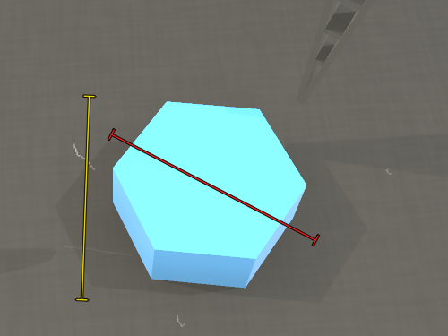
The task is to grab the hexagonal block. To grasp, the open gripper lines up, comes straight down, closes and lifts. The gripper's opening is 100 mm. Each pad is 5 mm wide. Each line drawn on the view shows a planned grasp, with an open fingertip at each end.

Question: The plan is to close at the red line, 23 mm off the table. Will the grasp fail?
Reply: No.
